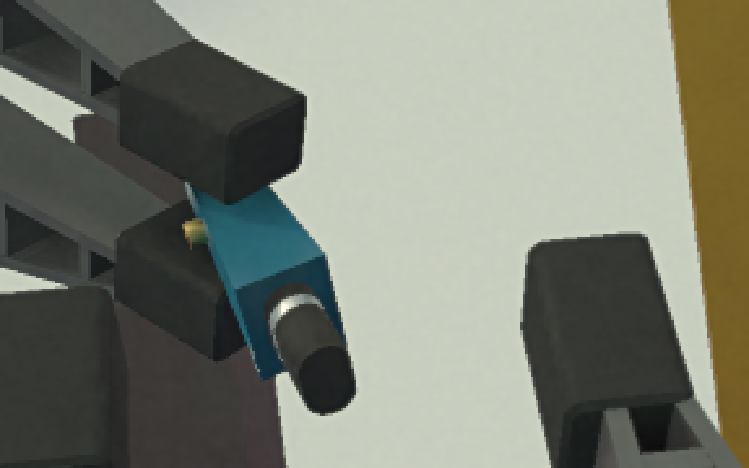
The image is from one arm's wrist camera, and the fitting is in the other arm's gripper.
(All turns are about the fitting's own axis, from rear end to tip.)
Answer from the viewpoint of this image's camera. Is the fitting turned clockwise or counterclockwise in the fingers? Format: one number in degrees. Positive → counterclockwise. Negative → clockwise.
16.9
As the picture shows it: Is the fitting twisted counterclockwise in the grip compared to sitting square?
Yes
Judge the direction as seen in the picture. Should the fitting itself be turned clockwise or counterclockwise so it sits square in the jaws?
Clockwise
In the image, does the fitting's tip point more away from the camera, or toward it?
Toward
